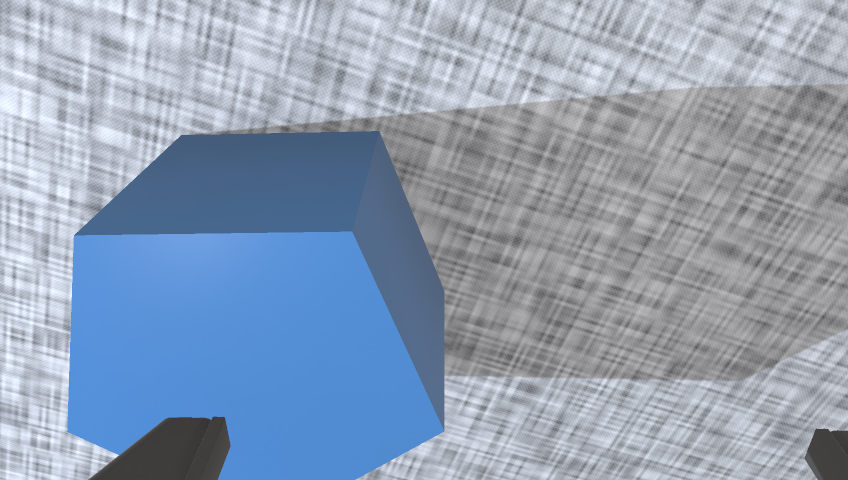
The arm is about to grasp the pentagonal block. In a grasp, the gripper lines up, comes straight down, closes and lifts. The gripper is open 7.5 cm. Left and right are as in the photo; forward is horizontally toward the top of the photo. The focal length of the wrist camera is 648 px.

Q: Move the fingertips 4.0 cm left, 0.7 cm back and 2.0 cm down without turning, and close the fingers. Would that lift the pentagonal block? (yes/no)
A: yes

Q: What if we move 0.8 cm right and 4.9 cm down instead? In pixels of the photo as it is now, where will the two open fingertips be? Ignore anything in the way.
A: (340, 247) and (723, 252)

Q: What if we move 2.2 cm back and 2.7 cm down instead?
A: (289, 411) and (700, 419)

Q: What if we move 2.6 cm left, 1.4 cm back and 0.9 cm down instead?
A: (91, 450) and (580, 460)

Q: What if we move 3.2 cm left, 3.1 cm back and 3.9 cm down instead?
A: (153, 399) and (515, 406)
